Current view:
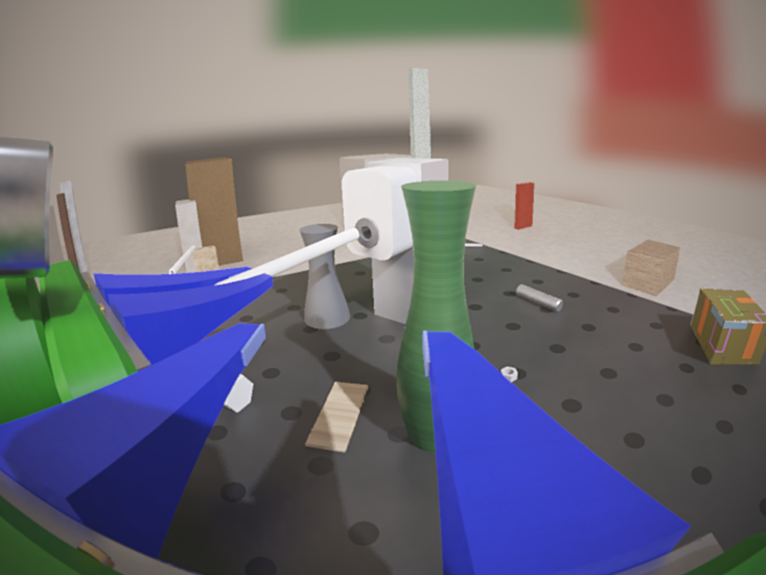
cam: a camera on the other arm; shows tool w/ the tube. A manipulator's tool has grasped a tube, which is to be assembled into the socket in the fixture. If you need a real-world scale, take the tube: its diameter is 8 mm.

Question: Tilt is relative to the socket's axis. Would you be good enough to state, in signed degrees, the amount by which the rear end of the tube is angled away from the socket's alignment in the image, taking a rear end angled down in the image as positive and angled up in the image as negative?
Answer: +2.4°
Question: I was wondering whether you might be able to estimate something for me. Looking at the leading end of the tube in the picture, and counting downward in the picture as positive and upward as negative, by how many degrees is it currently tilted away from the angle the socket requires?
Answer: -2.4°
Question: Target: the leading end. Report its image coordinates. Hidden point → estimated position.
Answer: (354, 234)
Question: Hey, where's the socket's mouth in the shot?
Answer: (365, 233)
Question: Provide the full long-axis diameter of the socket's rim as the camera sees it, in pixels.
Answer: 14 px
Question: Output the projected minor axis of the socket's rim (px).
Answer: 10 px
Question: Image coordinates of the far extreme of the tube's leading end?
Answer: (350, 235)
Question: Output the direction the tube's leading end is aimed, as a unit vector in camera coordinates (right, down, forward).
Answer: [0.58, -0.25, 0.78]
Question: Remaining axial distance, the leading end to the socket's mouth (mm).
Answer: 8.9 mm
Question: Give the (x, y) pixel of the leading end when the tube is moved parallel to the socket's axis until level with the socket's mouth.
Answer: (362, 231)
